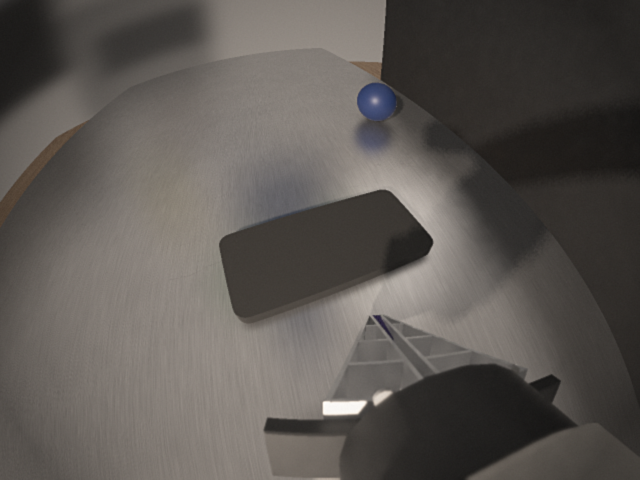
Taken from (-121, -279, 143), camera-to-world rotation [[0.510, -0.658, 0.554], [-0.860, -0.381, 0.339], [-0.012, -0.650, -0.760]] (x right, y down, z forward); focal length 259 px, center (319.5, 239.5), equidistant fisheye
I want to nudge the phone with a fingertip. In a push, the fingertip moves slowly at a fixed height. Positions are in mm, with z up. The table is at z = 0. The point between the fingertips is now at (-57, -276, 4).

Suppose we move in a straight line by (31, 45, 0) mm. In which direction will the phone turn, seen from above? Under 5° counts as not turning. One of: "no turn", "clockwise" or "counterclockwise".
no turn

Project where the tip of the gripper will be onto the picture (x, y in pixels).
(334, 253)

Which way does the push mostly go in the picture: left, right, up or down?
up

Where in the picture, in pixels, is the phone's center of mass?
(327, 245)

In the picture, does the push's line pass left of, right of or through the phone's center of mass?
Through it
